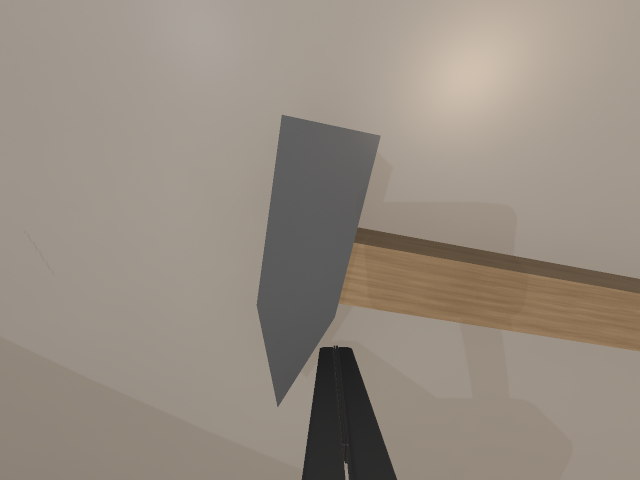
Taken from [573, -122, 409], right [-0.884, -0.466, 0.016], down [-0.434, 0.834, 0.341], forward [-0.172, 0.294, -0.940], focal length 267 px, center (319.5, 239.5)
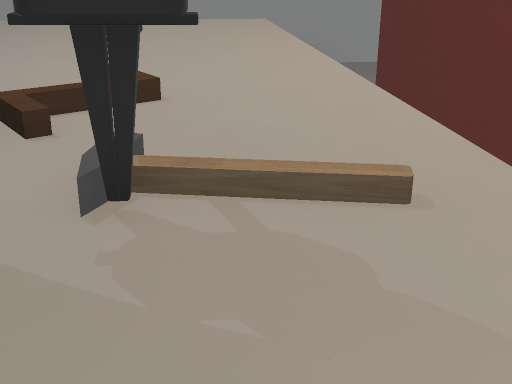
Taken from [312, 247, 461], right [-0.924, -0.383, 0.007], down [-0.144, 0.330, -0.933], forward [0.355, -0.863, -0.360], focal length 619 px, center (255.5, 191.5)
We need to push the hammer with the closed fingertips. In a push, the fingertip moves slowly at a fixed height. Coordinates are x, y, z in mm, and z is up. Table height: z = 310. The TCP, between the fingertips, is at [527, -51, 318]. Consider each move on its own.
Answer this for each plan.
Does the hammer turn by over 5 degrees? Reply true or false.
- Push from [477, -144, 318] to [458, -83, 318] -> true
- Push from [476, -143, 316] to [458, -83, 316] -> true
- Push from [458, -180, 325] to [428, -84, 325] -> true
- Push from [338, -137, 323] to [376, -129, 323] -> false
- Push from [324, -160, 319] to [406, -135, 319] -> false
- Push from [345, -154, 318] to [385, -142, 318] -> false
